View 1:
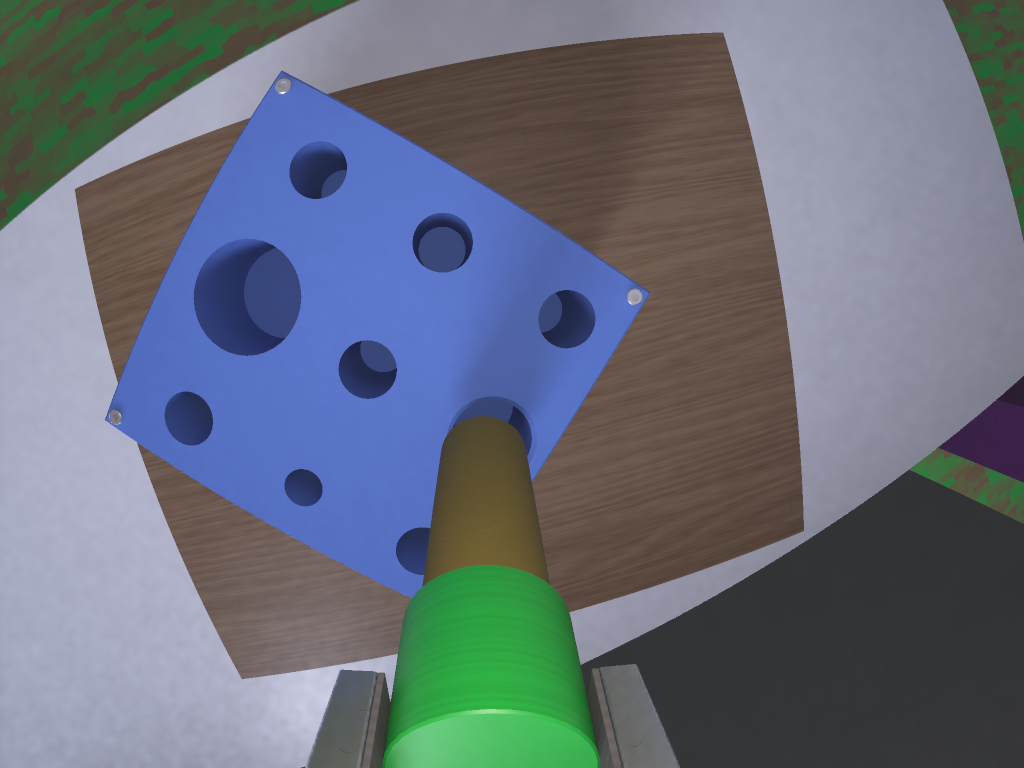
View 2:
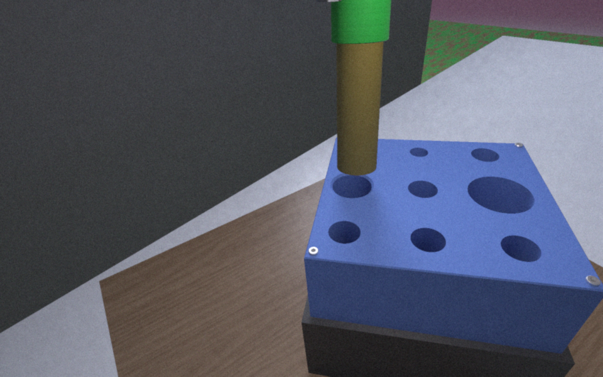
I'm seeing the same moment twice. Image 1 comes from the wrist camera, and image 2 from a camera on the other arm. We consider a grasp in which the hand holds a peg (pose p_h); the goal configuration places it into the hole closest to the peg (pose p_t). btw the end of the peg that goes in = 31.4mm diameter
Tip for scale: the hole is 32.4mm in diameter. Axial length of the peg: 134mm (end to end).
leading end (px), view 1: (483, 455)
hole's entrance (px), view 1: (492, 440)
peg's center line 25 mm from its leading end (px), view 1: (484, 488)
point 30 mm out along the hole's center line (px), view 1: (499, 465)
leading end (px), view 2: (356, 166)
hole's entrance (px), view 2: (351, 184)
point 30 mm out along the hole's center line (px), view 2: (352, 153)
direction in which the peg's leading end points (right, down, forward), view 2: [0.05, 0.88, 0.48]
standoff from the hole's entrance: 15.8 mm
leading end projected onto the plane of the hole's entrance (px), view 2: (356, 182)
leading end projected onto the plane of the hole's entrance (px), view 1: (480, 443)
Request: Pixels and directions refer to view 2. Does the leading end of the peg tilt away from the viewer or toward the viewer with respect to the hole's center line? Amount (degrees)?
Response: 9 degrees toward
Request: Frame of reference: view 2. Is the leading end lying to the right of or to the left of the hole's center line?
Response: right
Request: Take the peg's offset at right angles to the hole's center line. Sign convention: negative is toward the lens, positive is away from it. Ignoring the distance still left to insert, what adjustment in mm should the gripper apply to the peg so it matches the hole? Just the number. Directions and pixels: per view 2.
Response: -2.9
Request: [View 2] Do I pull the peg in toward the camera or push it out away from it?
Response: Pull it in toward the camera, 2.9 mm.
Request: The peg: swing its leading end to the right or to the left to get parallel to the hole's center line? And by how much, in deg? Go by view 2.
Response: 0 degrees
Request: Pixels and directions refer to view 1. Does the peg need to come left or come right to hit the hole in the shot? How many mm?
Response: Right, 4.6 mm
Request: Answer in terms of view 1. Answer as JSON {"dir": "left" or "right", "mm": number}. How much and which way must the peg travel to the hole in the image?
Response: {"dir": "right", "mm": 4.6}
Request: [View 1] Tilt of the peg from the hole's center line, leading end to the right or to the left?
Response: right
